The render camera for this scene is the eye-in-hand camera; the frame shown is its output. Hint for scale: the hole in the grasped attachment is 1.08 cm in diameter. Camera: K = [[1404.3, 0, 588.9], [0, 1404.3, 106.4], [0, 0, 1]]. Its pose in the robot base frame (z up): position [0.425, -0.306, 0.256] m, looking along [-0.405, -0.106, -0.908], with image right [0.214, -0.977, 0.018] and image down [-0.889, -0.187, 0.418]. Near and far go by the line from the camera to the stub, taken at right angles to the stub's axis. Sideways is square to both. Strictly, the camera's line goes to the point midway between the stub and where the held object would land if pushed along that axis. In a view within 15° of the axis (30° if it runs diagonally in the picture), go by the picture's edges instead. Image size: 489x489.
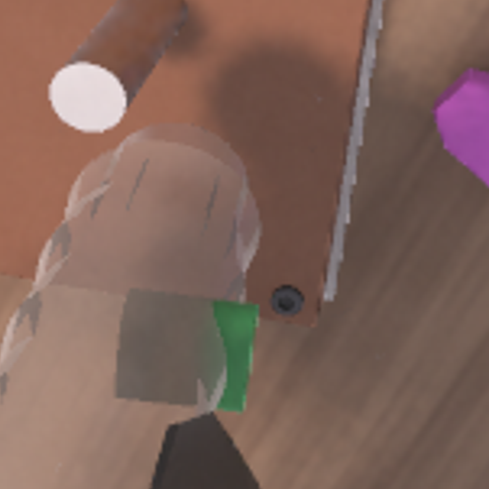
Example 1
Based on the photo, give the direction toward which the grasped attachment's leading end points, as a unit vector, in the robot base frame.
[0.06, 0.07, -1.00]
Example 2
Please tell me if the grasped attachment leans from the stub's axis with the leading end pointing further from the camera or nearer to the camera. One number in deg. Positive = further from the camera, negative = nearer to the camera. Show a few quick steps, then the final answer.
If it were straight, the grasped attachment would be seen about 31° from end-on
It's seen about 33° from end-on
Its rear end leans 33 - 31 = 2° further from the camera, so its leading end points nearer to the camera
Answer: -2
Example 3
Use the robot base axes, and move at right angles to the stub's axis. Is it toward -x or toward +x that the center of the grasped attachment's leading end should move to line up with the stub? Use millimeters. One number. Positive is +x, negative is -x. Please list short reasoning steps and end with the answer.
Move to the right ≈ -16.4 mm, along [-0.39, -0.92, 0.00]
Move further from the camera ≈ -1.5 mm, along [-0.92, 0.39, 0.00]
x: -16.4 × -0.39 + -1.5 × -0.92 = 7.8 mm
Answer: 7.8
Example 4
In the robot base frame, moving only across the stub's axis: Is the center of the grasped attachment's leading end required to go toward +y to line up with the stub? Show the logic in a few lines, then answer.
Move to the right ≈ -16.4 mm, along [-0.39, -0.92, 0.00]
Move further from the camera ≈ -1.5 mm, along [-0.92, 0.39, 0.00]
y: -16.4 × -0.92 + -1.5 × 0.39 = 14.5 mm
Answer: Yes
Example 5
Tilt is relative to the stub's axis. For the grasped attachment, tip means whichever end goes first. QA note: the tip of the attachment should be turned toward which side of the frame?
Right
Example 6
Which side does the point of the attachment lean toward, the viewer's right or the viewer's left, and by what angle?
The viewer's left, 5°
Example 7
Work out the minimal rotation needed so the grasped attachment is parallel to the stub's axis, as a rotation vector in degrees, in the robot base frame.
[-4, 3, 0]
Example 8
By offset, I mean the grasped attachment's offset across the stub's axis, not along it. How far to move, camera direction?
1.5 mm toward the camera.
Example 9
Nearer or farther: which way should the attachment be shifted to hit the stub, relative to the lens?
Nearer
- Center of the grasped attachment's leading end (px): (179, 180)
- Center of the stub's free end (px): (87, 97)
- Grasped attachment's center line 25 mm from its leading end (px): (142, 286)
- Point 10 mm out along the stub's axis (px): (64, 128)
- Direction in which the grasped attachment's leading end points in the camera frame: [-0.07, -0.48, 0.87]
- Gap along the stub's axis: 4.8 mm
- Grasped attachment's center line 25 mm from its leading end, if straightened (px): (129, 274)
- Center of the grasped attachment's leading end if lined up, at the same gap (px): (77, 112)
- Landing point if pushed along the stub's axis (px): (187, 164)
